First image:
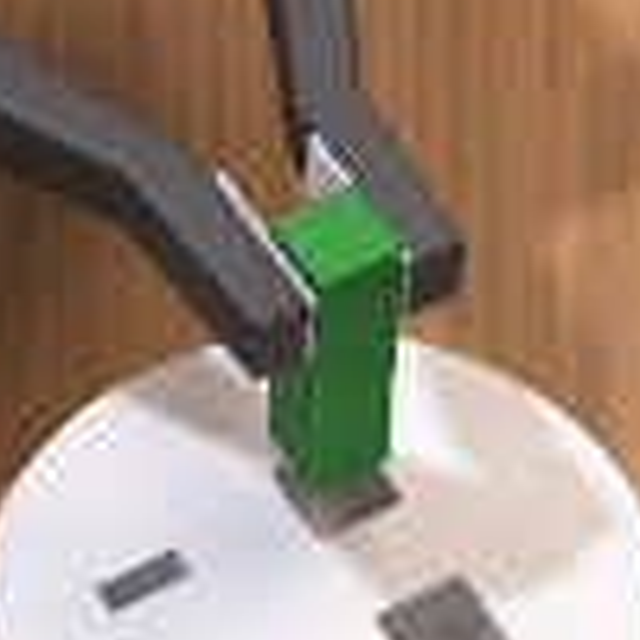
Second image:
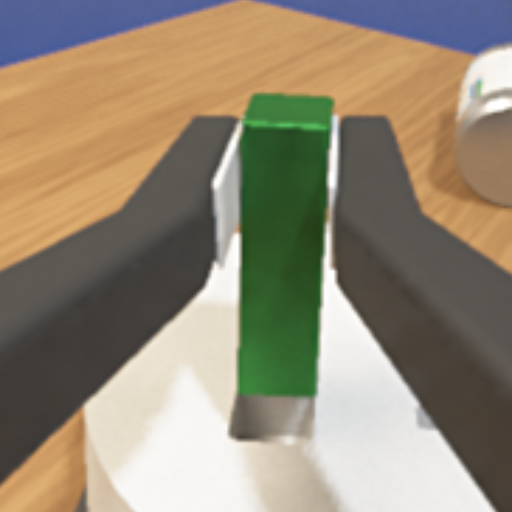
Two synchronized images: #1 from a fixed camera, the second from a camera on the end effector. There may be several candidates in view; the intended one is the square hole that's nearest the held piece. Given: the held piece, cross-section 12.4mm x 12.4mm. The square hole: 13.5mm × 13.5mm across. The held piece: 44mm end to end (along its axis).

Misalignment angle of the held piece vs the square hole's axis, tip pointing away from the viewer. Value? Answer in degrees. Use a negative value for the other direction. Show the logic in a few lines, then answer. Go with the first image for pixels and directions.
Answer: If it were straight, the held piece would be seen about 35° from end-on
It's seen about 36° from end-on
Its back end leans 36 - 35 = 1° away from the viewer, so its tip points toward the viewer
Answer: -1
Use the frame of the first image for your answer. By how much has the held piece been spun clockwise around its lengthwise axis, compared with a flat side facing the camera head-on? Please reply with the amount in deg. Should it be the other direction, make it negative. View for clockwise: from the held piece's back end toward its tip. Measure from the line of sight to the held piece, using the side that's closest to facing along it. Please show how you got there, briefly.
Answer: Across its tip, its midline runs from (288, 464) to (369, 425)
Square to the camera, that would run from (281, 443) to (376, 446)
So it's rolled about 33° anticlockwise
Answer: -33
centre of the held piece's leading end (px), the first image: (329, 445)
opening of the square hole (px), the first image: (336, 485)
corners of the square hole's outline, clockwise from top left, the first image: (267, 471), (353, 429), (406, 500), (319, 543)
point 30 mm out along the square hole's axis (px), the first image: (342, 352)
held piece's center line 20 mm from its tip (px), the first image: (332, 352)
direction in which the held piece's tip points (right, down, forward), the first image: [-0.07, 0.61, 0.79]
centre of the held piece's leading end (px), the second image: (280, 367)
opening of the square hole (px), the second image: (273, 409)
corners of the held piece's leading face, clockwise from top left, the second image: (246, 339), (320, 343), (317, 399), (234, 395)
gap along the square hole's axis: 8.8 mm
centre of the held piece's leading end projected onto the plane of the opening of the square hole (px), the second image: (277, 414)
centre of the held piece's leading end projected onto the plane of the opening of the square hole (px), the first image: (327, 483)
